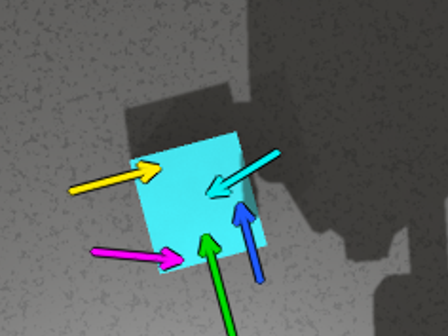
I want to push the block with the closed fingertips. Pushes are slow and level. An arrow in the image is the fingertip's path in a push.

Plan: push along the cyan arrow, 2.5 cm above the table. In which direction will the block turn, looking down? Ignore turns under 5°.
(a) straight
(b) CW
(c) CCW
a
